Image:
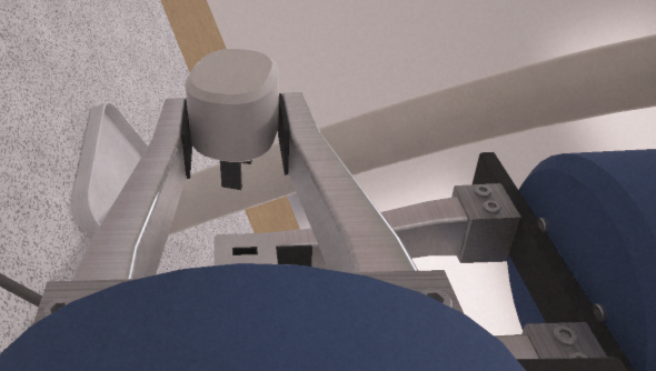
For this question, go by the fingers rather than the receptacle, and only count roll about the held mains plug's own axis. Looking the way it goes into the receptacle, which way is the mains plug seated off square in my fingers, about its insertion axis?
Clockwise
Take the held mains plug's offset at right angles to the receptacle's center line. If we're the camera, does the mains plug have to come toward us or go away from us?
toward us
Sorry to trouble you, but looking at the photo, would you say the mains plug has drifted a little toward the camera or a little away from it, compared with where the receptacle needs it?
away
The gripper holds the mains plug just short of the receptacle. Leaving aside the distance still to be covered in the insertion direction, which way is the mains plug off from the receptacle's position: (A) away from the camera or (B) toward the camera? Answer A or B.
A
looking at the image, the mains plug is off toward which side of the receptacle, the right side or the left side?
the left side
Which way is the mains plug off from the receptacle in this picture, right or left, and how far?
Left, 1.4 mm
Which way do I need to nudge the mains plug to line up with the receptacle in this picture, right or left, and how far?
Right, 1.4 mm
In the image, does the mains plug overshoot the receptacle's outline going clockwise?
Yes.
